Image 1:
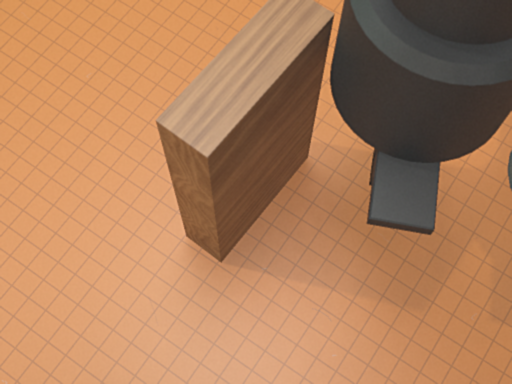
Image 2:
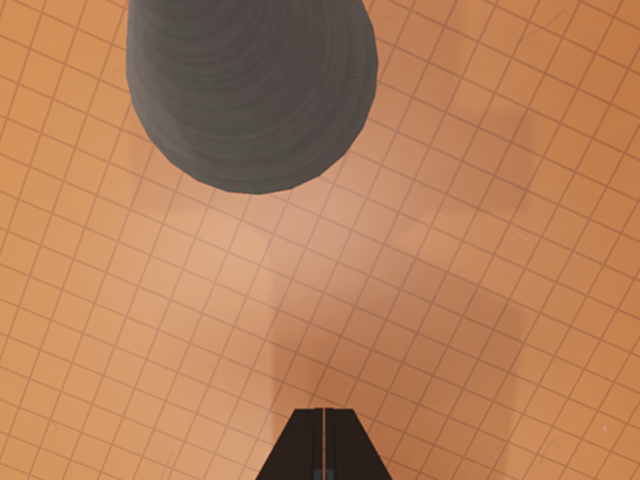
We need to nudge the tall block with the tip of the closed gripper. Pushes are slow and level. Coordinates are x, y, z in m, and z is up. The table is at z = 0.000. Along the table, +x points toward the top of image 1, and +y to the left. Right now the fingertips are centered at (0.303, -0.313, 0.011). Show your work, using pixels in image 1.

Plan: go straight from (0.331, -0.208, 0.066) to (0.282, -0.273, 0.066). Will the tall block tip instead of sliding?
Center of mass: (248, 142)
Path: (127, 44) to (299, 163)
The push is 0.066 m up, and the edge of the base is 0.010 m past the center of mass.
Tipping takes table friction over about 0.2, and most tables have more.
Answer: Yes.
